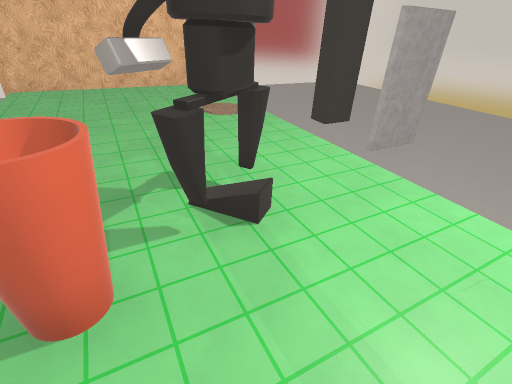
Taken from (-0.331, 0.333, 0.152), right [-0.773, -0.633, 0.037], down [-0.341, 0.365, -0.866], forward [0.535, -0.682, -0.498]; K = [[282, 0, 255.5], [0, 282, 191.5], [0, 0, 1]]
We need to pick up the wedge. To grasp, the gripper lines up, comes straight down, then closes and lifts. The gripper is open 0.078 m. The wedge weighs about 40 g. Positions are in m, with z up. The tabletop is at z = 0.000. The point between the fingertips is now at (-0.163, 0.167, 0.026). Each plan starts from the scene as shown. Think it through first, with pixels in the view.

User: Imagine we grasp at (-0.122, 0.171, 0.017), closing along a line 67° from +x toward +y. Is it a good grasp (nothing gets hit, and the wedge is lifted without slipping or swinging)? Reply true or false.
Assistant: Open fingertips: (154, 186) and (228, 172)
Their height above the table: 0.017 m
Way in: clear.
Between the pads: nothing. They close 0.009 m short of it.
Answer: false

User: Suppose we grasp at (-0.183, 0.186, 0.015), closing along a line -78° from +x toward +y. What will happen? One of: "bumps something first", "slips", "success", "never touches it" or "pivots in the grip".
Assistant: Open fingertips: (198, 233) and (247, 190)
Their height above the table: 0.015 m
Way in: a finger hits the wedge at (253, 181).
Answer: bumps something first

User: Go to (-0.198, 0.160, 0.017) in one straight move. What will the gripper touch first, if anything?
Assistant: Path of the gripper's tip: (224, 183) to (257, 201)
Height above the table: 0.026 m to 0.017 m
Nothing is in the way.
Answer: Nothing

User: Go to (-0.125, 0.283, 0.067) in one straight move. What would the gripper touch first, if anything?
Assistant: Path of the gripper's tip: (224, 183) to (59, 170)
Height above the table: 0.026 m to 0.067 m
After 0.055 m, a finger hits the cup at (73, 119).
Answer: The cup

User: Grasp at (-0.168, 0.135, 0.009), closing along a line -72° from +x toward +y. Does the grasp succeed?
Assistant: Open fingertips: (234, 206) and (263, 173)
Their height above the table: 0.009 m
Way in: a finger hits the wedge at (240, 194).
Answer: No

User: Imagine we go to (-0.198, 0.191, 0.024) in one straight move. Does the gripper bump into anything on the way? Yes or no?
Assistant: Path of the gripper's tip: (224, 183) to (234, 209)
Height above the table: 0.026 m to 0.024 m
After 0.025 m, a finger hits the wedge at (257, 180).
Answer: Yes
